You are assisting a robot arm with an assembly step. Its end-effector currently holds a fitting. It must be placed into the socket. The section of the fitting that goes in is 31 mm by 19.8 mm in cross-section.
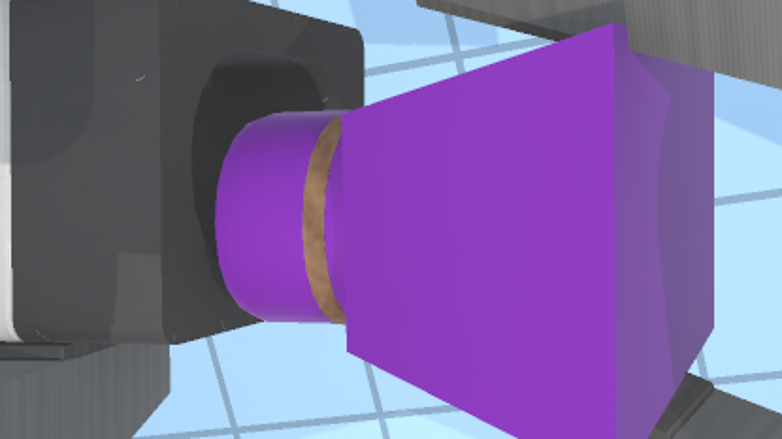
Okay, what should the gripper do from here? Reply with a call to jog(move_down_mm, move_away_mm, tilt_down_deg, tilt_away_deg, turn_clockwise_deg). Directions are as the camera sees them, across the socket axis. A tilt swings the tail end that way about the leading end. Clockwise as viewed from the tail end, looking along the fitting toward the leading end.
jog(-4.8, 3.7, -1, 0, 4)
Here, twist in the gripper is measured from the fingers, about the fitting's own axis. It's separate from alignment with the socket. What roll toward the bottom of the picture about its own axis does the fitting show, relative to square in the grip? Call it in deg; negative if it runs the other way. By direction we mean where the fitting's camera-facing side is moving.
-29.2
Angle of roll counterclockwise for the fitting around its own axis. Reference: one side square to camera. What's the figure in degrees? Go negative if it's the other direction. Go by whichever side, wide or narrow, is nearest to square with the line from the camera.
6.2
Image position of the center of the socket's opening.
(280, 162)
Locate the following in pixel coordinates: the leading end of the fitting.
(293, 210)
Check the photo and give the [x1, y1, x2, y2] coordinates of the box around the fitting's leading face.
[215, 115, 354, 315]
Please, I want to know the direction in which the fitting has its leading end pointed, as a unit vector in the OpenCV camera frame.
[-0.99, -0.01, 0.15]
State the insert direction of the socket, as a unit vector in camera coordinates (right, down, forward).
[-0.99, 0.00, 0.14]
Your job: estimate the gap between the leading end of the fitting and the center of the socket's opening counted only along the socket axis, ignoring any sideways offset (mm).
3.3 mm
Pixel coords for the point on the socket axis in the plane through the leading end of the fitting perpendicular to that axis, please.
(310, 162)
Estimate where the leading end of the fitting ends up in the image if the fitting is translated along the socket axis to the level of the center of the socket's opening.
(262, 210)
